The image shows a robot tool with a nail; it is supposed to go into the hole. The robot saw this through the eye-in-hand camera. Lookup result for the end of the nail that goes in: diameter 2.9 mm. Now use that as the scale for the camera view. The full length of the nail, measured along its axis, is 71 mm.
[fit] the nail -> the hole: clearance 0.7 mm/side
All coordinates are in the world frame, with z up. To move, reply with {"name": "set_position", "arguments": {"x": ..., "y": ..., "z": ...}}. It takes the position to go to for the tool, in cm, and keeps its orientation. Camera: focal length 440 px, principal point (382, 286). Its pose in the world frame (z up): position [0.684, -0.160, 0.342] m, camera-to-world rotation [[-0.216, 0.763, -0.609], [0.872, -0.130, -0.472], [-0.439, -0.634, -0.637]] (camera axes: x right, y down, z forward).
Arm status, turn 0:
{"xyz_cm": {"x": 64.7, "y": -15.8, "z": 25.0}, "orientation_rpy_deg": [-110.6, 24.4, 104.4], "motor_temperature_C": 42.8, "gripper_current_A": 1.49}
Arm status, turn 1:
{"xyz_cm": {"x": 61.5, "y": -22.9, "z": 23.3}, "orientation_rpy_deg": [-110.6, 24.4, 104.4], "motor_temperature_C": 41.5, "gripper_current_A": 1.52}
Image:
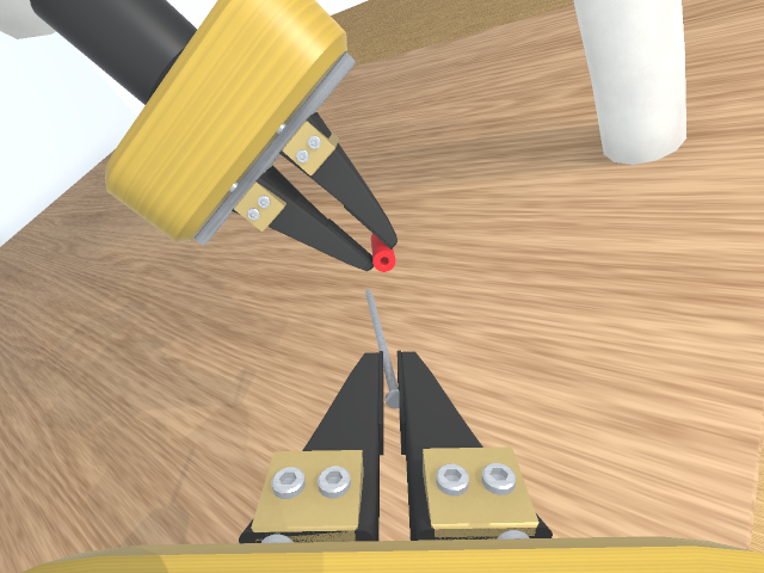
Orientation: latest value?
[-110.6, 24.4, 104.4]

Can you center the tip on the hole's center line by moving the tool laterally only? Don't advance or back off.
{"name": "set_position", "arguments": {"x": 61.4, "y": -22.2, "z": 22.5}}
